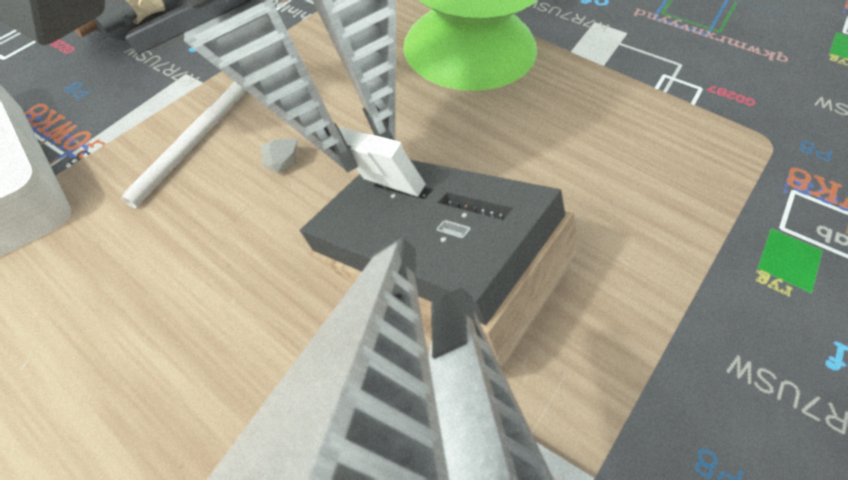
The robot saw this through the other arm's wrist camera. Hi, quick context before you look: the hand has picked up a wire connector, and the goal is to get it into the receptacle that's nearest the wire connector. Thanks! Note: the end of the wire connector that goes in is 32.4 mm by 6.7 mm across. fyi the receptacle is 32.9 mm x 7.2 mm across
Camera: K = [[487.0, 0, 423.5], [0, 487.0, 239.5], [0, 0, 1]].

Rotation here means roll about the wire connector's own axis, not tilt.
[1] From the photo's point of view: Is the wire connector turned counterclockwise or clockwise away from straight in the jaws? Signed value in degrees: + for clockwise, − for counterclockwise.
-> -30

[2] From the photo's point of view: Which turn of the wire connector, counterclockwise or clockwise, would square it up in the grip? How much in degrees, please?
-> 30° clockwise
